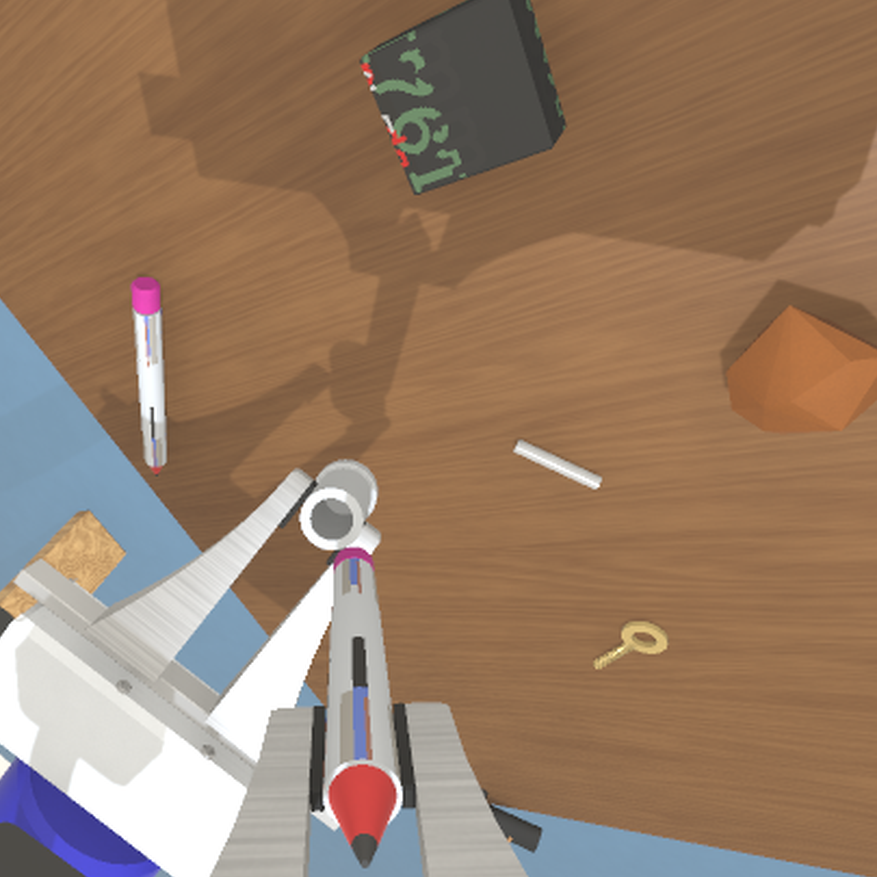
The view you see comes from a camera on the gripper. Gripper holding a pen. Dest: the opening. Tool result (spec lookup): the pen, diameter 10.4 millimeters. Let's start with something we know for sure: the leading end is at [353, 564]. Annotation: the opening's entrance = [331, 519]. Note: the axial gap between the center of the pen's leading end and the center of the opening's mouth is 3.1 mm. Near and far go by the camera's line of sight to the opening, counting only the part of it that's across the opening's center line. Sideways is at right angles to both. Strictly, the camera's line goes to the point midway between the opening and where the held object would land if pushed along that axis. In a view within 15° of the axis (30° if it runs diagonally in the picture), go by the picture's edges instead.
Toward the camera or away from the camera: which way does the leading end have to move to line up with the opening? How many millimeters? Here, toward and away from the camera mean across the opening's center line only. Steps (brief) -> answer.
Leading end at [353, 564], opening at [331, 519]
Gap along the axis ≈ 3.1 mm
Pushed straight in, it lands at [354, 561]
Its miss has a component of 29.9 px away from the camera
Scale that way ≈ 3.61 px/mm
Offset = 29.9 / 3.61 = 8.3 mm
=> 8.3 mm toward

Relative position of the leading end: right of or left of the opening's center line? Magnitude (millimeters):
9.8 mm right

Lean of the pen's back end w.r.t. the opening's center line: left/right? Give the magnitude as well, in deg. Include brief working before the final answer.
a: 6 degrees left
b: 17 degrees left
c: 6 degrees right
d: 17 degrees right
Leading end at [353, 564]
50 mm back along its center line: [356, 641]
If it were straight, that would be at [329, 640]
The difference has a component of 25.1 px right
At about 5.1 px/mm, that's 25.1 / 5.1 = 4.9 mm
Its back end leans asin(4.9 / 50) = 6° that way, so its leading end points left
=> c
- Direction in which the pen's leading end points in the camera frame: [0.01, -0.17, 0.98]
